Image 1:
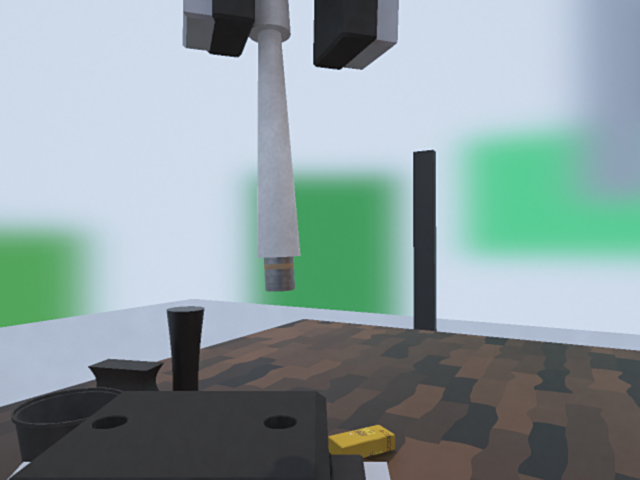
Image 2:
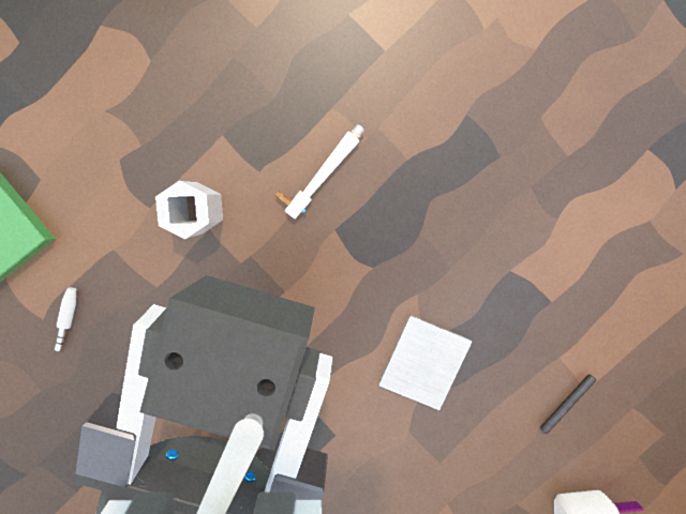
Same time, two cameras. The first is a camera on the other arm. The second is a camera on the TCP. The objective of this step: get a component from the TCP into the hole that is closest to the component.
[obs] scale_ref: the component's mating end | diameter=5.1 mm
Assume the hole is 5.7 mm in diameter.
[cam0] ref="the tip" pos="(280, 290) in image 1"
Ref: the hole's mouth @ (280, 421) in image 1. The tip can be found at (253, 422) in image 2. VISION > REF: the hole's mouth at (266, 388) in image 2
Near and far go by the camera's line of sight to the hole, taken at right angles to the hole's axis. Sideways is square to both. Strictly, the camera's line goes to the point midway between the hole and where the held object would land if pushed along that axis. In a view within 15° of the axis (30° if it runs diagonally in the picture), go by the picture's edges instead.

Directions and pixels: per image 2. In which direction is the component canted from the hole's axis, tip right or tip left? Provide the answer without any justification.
Right
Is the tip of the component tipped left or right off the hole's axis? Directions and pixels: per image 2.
Right
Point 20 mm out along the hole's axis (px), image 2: (254, 418)
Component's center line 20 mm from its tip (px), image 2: (233, 464)
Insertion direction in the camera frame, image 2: [-0.01, -0.13, 0.99]
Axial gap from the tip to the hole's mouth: 22.5 mm
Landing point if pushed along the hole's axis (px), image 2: (266, 387)
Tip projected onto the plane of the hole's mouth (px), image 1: (280, 421)
